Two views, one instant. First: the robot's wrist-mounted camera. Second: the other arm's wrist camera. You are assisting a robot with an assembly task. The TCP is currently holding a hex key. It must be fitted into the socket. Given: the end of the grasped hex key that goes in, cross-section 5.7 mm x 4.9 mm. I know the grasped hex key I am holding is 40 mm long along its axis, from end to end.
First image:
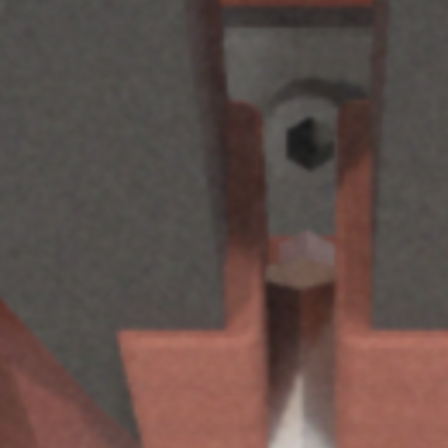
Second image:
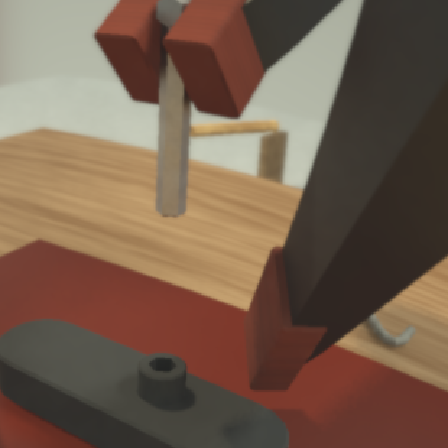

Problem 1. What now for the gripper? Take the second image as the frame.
It's lined up and straight, so push it straight in.
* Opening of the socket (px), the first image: (310, 144)
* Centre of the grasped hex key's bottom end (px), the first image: (306, 258)
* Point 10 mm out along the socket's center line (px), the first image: (309, 174)
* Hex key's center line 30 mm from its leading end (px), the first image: (303, 396)
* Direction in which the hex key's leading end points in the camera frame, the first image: [0.00, -0.52, 0.85]
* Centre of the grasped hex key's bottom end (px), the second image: (170, 212)
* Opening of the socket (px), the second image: (162, 364)
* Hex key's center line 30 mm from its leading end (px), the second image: (177, 53)
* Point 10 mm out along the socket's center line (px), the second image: (164, 323)
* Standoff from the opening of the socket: 34.0 mm
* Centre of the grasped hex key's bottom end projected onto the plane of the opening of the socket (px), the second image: (162, 364)
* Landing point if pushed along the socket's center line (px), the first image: (309, 144)
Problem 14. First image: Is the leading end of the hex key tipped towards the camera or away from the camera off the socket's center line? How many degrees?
0°
